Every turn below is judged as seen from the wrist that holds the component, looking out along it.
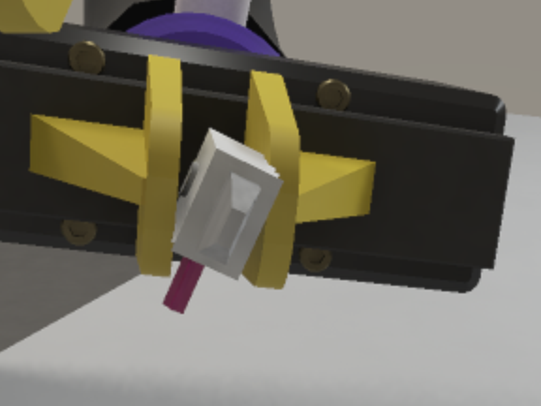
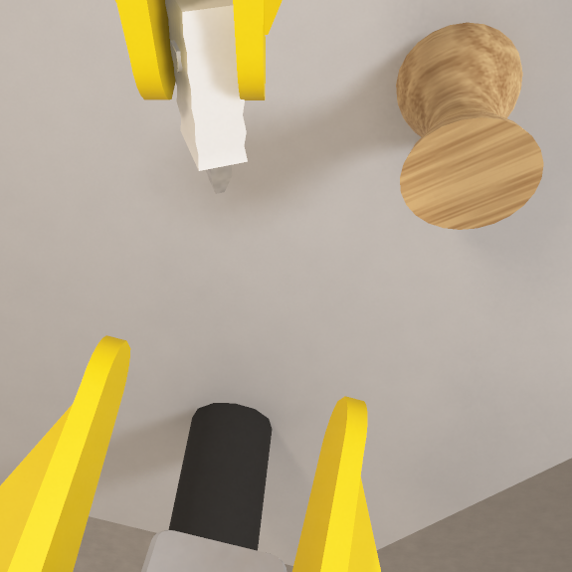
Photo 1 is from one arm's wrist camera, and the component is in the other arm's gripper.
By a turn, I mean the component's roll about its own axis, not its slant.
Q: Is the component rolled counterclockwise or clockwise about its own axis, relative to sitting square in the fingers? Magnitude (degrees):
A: 19° counterclockwise
